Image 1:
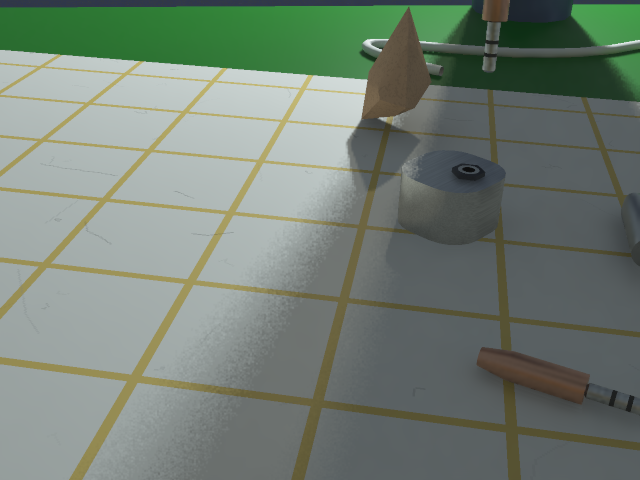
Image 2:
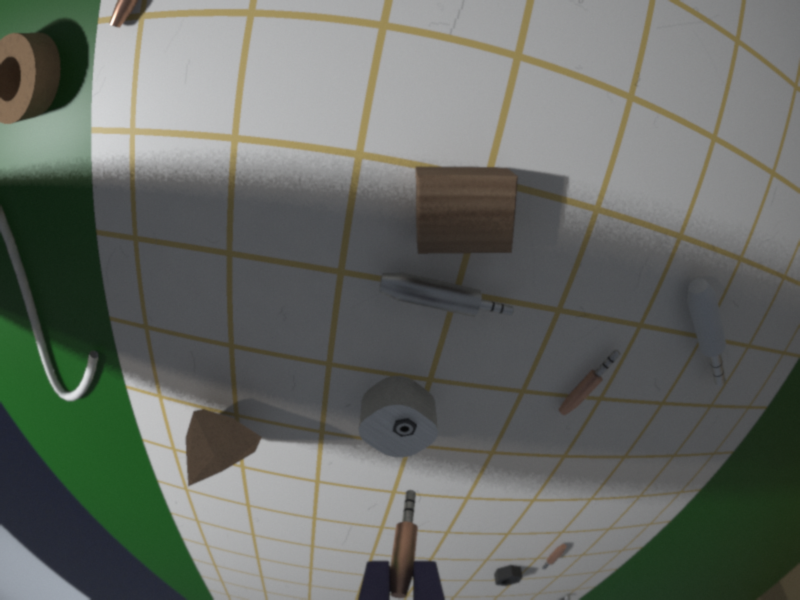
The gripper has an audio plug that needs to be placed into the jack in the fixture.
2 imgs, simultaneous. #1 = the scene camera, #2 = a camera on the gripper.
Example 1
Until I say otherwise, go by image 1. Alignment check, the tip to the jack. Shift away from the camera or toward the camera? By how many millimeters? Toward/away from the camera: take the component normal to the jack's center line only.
Away, 1.5 mm
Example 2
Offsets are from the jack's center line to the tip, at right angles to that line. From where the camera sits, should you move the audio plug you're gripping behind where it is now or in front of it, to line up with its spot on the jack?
Behind
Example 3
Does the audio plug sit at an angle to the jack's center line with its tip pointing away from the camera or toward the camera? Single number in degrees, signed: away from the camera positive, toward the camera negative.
-6.0
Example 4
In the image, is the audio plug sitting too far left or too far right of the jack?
Right
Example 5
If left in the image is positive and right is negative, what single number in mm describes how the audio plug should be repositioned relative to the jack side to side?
+1.9 mm
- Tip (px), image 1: (488, 71)
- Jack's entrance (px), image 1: (468, 169)
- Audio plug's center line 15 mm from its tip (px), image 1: (495, 16)
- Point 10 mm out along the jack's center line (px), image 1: (472, 138)
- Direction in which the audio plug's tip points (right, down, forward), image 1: [-0.04, 0.92, 0.39]
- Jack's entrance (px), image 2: (404, 429)
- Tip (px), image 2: (411, 491)
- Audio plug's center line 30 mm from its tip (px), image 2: (401, 571)
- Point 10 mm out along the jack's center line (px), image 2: (404, 448)
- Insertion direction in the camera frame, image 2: [0.00, -0.48, 0.88]
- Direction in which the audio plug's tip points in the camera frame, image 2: [0.11, -0.47, 0.88]
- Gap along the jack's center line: 30.6 mm
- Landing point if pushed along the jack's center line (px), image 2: (409, 426)
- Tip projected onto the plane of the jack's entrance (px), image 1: (474, 172)
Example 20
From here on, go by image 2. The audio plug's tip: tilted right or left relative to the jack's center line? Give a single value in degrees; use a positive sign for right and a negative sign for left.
6.0
